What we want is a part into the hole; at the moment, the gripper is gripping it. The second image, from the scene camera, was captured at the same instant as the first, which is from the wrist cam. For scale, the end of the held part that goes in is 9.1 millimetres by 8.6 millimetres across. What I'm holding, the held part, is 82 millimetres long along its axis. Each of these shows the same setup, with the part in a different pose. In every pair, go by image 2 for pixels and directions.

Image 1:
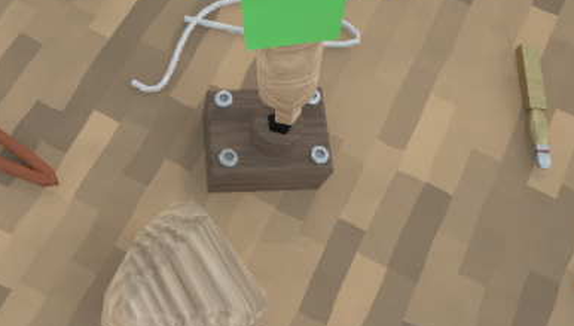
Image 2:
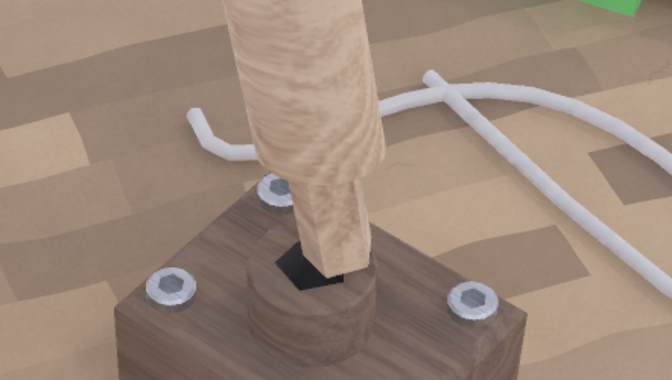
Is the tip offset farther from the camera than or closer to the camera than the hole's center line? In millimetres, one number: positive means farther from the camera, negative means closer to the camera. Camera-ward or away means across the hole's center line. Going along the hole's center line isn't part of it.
0.8
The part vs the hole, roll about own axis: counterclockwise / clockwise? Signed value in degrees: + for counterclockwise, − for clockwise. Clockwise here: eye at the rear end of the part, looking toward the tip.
-3
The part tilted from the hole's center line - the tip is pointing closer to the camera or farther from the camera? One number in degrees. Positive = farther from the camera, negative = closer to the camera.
-8
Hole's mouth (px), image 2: (312, 264)
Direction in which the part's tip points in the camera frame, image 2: [0.16, 0.74, 0.66]

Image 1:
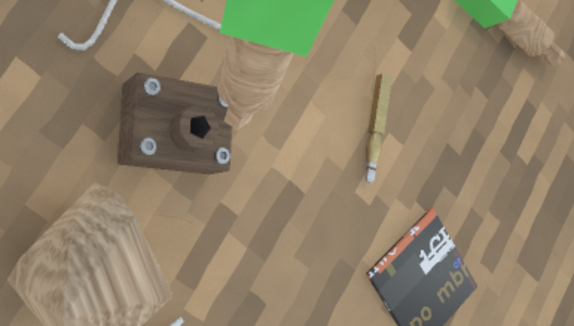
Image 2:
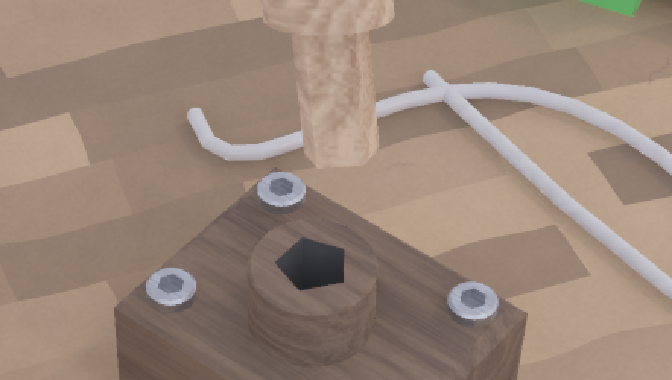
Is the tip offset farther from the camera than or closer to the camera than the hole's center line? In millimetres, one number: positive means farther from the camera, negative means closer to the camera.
-2.1
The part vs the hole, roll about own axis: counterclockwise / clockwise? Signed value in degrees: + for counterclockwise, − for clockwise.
-17
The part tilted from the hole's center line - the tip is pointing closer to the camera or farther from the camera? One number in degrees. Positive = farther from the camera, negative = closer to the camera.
-25
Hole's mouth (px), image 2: (312, 264)
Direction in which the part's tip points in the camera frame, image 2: [0.10, 0.90, 0.42]

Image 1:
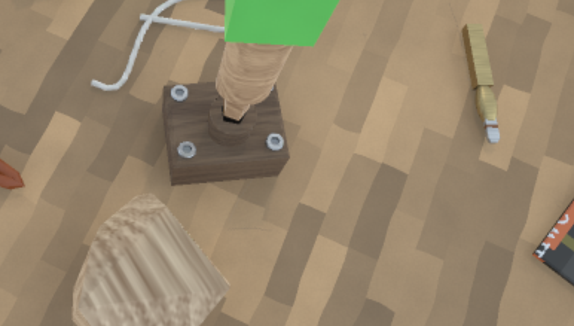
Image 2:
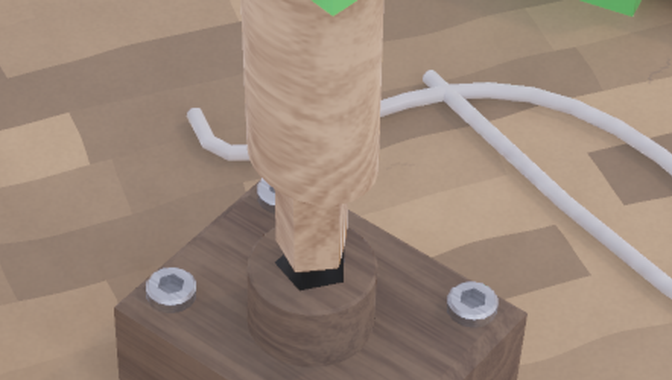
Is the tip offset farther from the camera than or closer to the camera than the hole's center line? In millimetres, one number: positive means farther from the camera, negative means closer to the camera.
0.1
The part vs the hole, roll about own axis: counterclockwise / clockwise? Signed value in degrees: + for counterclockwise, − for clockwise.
-9
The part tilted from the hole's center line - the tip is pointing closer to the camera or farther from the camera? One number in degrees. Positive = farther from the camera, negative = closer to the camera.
3
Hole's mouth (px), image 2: (312, 264)
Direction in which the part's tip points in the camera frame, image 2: [0.00, 0.61, 0.79]

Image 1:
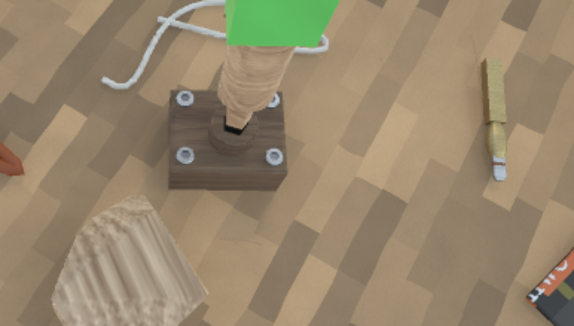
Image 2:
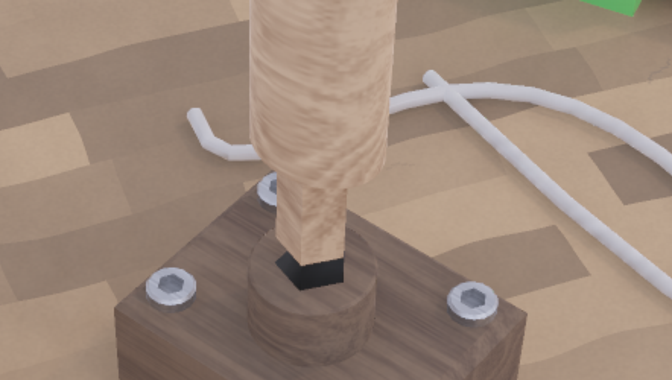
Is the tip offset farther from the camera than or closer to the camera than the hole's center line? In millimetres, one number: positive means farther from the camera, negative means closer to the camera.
0.0
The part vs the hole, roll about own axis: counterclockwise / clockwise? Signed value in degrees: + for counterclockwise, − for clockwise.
0
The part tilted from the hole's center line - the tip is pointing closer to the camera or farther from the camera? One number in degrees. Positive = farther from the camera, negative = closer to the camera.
0
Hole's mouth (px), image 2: (312, 264)
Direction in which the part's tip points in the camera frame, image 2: [-0.03, 0.64, 0.77]

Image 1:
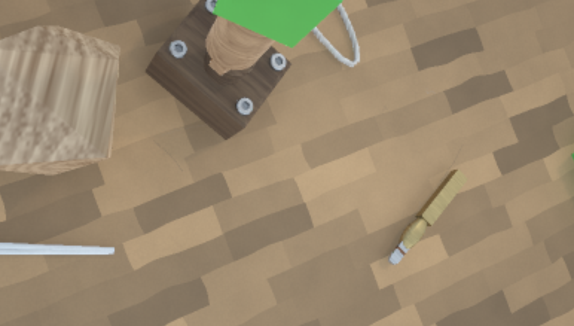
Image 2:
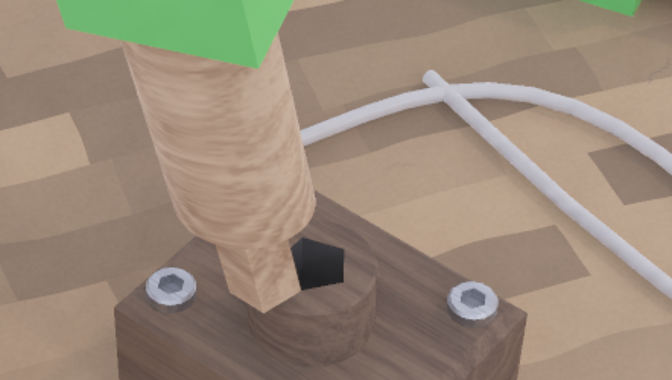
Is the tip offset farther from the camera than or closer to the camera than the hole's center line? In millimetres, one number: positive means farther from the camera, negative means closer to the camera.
-4.5
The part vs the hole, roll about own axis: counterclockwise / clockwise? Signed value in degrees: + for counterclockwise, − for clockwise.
16
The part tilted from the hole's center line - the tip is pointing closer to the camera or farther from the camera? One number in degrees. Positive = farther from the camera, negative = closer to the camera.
6
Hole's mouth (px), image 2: (312, 264)
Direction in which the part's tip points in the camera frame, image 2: [0.14, 0.55, 0.82]
